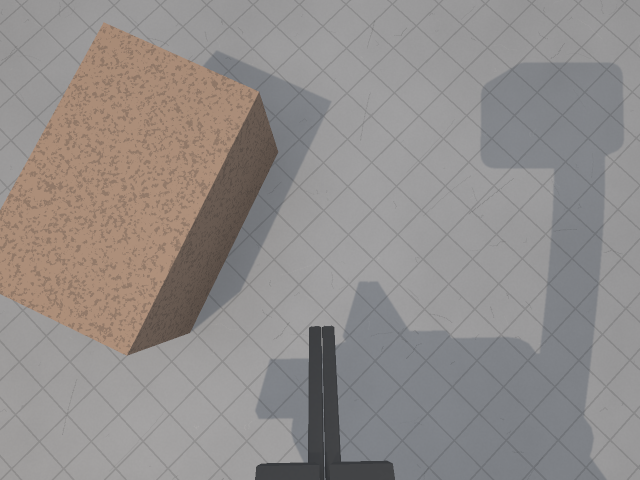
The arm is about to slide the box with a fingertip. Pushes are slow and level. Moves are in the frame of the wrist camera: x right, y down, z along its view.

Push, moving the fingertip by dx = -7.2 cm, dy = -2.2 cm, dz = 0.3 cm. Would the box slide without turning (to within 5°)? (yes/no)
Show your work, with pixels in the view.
The push goes from (322, 348) to (91, 276).
In the view, it goes mostly left.
The center of mass is at (153, 201). Projected to the push's height, it's at (143, 196).
The push's line passes below the center of mass.
Pushing left, below the center of mass, turns it clockwise.
Answer: no
